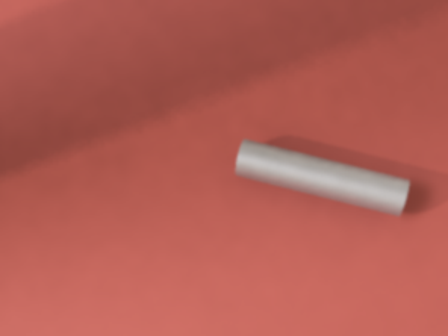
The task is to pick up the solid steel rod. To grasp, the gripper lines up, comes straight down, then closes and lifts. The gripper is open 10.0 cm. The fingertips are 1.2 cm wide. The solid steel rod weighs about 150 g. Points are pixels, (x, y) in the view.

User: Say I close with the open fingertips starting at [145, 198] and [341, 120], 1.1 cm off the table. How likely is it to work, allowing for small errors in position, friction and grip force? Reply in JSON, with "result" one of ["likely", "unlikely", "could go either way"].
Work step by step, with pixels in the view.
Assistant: Way in: clear.
The fingers overlap it by 0.6 cm from their tips.
They meet a corner or a slope.
That's too steep for friction to hold.
Answer: {"result": "unlikely"}
